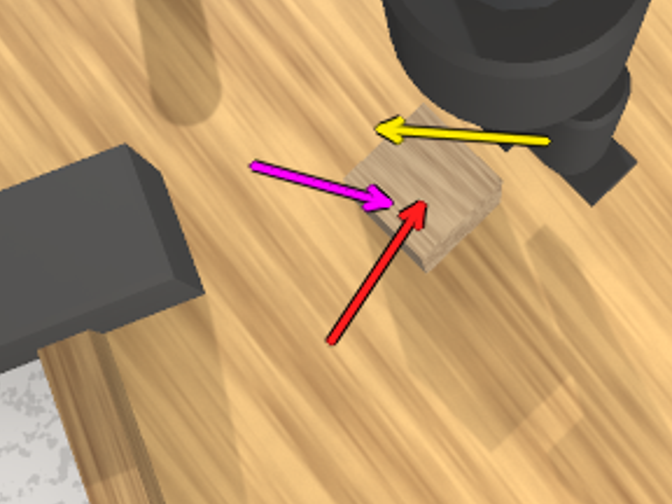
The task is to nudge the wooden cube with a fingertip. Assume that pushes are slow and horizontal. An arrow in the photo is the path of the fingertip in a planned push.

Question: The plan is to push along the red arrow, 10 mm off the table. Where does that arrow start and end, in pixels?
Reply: From [331, 341] to [420, 205]

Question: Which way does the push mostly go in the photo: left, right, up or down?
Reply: up

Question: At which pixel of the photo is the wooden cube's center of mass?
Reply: [425, 191]

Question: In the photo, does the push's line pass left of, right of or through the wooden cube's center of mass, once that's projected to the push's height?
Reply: Through it

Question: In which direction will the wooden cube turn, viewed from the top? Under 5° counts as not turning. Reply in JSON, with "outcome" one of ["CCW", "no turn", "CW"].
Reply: {"outcome": "no turn"}
